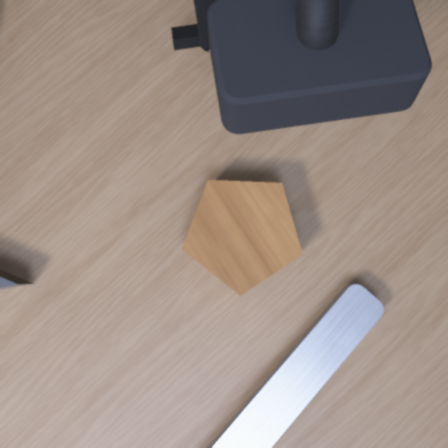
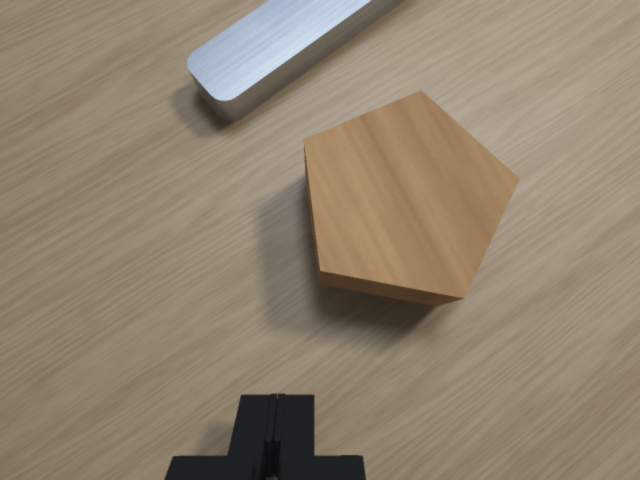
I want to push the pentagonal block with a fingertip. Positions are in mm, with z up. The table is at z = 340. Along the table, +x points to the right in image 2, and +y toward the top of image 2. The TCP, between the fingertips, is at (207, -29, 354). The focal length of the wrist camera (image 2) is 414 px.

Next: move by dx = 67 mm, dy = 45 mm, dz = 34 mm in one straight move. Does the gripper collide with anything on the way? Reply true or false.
false

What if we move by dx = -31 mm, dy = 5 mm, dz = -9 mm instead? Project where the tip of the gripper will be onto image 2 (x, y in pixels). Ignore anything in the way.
(183, 388)
